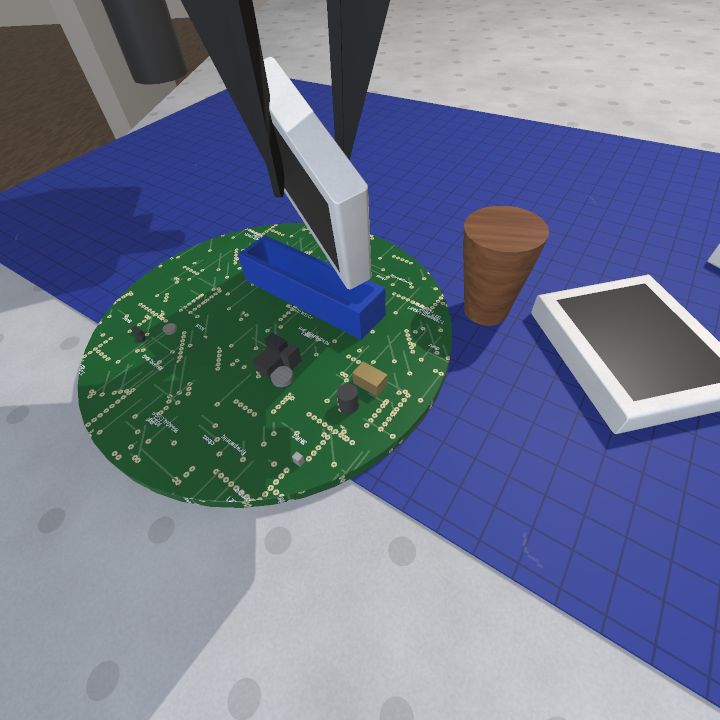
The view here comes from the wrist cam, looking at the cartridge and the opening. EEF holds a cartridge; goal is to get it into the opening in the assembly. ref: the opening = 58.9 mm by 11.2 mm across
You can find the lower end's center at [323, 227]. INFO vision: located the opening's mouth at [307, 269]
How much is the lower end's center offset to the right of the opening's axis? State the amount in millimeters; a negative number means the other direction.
8.8

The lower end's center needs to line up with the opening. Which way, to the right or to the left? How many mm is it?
8.8 mm left

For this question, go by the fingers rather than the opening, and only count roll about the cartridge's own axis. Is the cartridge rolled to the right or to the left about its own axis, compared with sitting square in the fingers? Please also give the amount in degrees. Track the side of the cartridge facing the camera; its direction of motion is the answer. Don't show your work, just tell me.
30.2° right

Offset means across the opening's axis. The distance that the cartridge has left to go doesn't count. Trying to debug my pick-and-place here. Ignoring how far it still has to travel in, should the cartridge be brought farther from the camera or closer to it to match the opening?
Closer

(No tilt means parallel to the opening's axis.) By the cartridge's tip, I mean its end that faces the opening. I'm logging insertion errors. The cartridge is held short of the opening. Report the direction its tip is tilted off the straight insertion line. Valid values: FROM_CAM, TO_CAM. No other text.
FROM_CAM

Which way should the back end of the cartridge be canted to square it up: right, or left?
It should be canted right.

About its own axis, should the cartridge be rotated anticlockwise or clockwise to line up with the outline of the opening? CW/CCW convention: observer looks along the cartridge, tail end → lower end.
anticlockwise
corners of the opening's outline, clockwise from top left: [245, 252], [264, 239], [376, 288], [357, 305]
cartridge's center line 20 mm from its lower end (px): [315, 191]
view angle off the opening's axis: 52.9°
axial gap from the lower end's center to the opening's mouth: 12.2 mm
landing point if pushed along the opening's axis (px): [326, 253]
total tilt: 21.2°
